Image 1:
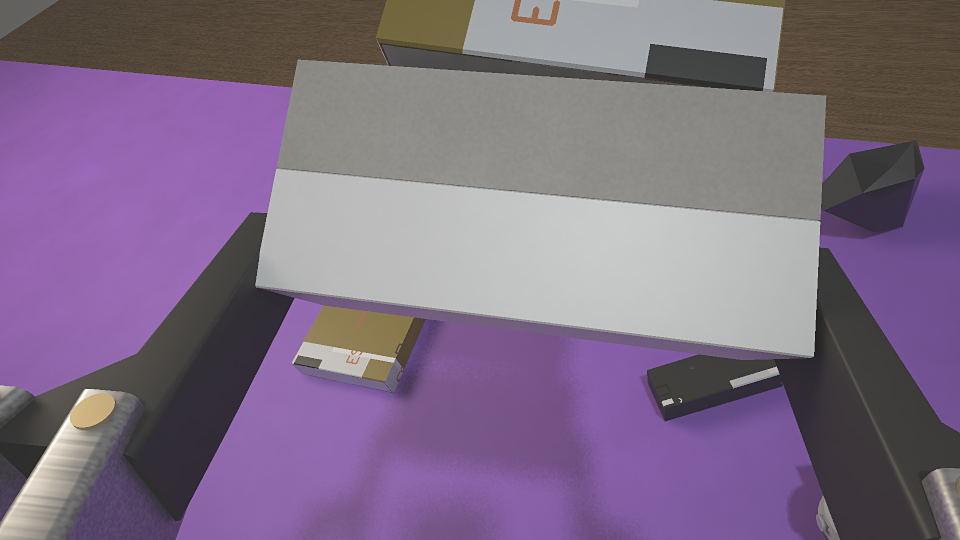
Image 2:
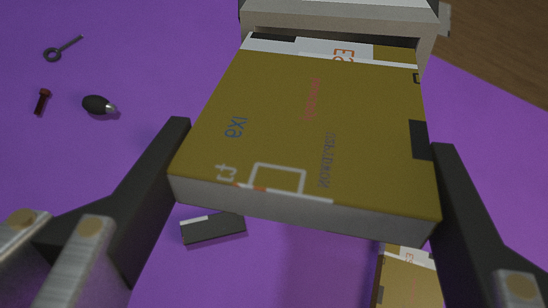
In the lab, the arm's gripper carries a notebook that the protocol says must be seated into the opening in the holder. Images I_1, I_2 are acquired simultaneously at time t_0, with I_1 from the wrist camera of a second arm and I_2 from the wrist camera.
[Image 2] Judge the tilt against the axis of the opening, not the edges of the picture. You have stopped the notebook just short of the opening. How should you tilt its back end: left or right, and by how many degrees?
Right, 4.5°

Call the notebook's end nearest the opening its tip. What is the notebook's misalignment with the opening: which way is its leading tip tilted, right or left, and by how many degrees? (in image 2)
Right, 4.5 degrees

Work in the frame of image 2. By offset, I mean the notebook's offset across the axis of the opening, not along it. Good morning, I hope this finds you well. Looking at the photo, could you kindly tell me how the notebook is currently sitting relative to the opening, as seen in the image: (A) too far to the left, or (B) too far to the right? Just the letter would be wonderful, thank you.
A

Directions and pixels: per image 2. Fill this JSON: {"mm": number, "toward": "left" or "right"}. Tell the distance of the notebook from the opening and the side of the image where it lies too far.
{"mm": 2.4, "toward": "left"}

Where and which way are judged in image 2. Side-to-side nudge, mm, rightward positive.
2.4 mm

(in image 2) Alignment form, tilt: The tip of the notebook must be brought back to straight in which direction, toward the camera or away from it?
The tip must be brought back 3.7° away from the camera.
